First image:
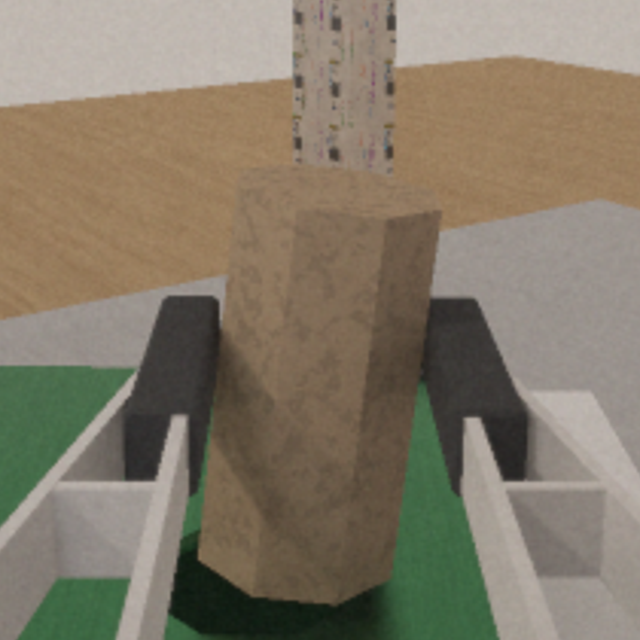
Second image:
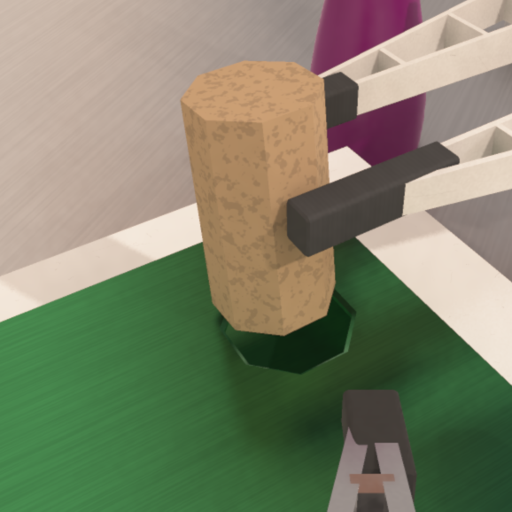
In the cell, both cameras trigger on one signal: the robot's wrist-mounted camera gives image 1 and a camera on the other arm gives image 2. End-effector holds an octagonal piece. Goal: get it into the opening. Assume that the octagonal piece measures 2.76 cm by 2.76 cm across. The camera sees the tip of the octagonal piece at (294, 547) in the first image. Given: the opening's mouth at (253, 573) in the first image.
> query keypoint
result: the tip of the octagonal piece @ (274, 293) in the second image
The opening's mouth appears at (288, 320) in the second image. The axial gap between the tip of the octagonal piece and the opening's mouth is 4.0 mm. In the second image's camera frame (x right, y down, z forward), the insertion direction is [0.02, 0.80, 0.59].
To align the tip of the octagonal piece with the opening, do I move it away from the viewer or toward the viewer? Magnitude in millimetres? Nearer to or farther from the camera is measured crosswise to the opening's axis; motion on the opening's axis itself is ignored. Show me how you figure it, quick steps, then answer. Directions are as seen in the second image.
The second image: tip at (274, 293), opening at (288, 320)
The first image: tip at (294, 547), opening at (253, 573)
Let g be the gap along the axis, d the offset away from the second image's camera, and s the offset to the right in the second image
s ≈ -3.4 mm
In the second image it looks 6.4 mm out along the axis: 0.68 g + 0.73 d + 0.01 s = 6.4
In the first image it looks 3.4 mm out along the axis: 0.85 g - 0.29 d - 0.43 s = 3.4
Solving: g = 4.0 mm, d = 5.1 mm
Answer: Toward, 5.1 mm

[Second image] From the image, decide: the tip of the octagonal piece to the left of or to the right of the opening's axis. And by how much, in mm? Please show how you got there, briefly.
Tip at (274, 293), opening at (288, 320)
Gap along the axis ≈ 4.0 mm
Pushed straight in, it lands at (274, 304)
Its miss has a component of 14.0 px to the left
Scale that way ≈ 4.16 px/mm
Offset = 14.0 / 4.16 = 3.4 mm
Answer: Left, 3.4 mm

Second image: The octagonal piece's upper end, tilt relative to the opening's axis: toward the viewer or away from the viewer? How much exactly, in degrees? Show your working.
If it were straight, the octagonal piece would be seen about 45° from end-on
It's seen about 50° from end-on
Its upper end leans 50 - 45 = 5° away from the viewer, so its tip points toward the viewer
Answer: Away, 5°

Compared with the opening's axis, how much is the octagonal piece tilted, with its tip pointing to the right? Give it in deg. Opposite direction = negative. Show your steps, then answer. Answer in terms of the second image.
Tip at (274, 293)
50 mm back along its center line: (254, 108)
If it were straight, that would be at (270, 117)
The difference has a component of 16.4 px to the left
At about 4.86 px/mm, that's 16.4 / 4.86 = 3.4 mm
Its upper end leans asin(3.4 / 50) = 4° that way, so its tip points to the right
Answer: 4
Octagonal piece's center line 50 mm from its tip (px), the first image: (334, 218)
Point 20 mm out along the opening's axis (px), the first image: (252, 447)
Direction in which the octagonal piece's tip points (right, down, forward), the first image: [-0.11, 0.97, 0.20]
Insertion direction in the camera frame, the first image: [0.00, 0.98, 0.22]
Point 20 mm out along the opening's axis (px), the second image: (288, 258)
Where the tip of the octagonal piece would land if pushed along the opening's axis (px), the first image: (294, 572)

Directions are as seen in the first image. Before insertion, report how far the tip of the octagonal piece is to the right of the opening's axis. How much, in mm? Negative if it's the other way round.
6.1

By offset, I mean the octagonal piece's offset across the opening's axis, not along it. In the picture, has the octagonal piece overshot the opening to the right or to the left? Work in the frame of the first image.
It has overshot to the right.
